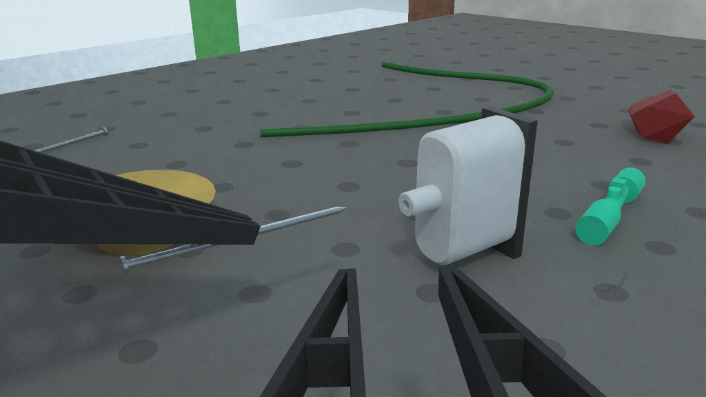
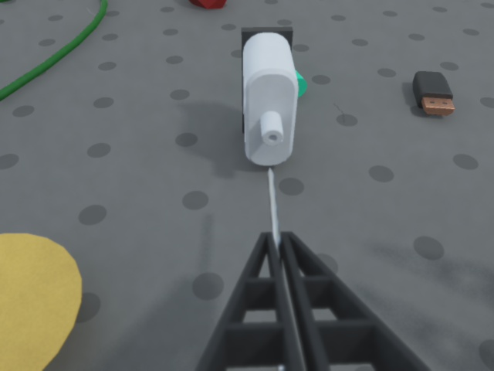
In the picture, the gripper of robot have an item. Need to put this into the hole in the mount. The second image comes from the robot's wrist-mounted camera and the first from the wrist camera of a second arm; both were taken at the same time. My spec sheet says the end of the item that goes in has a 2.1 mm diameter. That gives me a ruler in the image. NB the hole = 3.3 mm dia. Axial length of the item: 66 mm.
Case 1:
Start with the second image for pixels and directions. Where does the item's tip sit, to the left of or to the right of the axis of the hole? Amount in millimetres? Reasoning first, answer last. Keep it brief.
Tip at (269, 168), hole at (272, 138)
Gap along the axis ≈ 20.8 mm
Pushed straight in, it lands at (265, 129)
Its miss has a component of 5.9 px to the left
Scale that way ≈ 2.73 px/mm
Offset = 5.9 / 2.73 = 2.2 mm
Answer: left, 2.2 mm

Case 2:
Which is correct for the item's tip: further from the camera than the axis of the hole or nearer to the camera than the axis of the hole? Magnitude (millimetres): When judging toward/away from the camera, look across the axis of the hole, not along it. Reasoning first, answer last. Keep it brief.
The second image: tip at (269, 168), hole at (272, 138)
The first image: tip at (346, 207), hole at (405, 205)
Let g be the gap along the axis, d the offset away from the second image's camera, and s the offset to the right in the second image
s ≈ -2.2 mm
In the second image it looks 9.5 mm out along the axis: 0.62 g + 0.79 d + 0.01 s = 9.5
In the first image it looks -4.8 mm across the axis (down is positive): 0.91 d + 0.41 s = -4.8
Solving: g = 20.8 mm, d = -4.3 mm
Answer: nearer, 4.3 mm

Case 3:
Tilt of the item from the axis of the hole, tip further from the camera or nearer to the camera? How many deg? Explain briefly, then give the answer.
If it were straight, the item would be seen about 42° from end-on
It's seen about 40° from end-on
Its tail end leans 42 - 40 = 2° nearer to the camera, so its tip points further from the camera
Answer: further, 2°
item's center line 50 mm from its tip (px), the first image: (184, 250)
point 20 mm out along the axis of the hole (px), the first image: (354, 222)
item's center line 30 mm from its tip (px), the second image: (276, 239)
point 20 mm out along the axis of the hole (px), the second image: (277, 175)
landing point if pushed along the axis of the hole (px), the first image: (400, 190)

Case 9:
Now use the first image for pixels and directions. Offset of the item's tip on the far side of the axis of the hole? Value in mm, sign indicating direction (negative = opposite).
0.3
